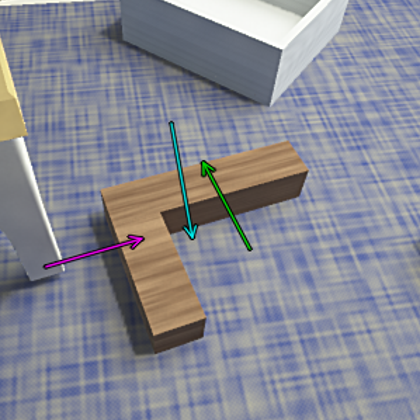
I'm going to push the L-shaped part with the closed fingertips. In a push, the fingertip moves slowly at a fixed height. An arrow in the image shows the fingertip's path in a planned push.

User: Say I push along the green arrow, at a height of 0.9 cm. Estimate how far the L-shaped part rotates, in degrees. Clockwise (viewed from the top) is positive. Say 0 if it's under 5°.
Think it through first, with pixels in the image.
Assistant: The push goes from [250, 249] to [203, 162].
In the image, it goes mostly up.
The center of mass is at [189, 222].
The push's line passes right of the center of mass.
Pushing up, right of the center of mass, turns it counterclockwise.
Answer: -27
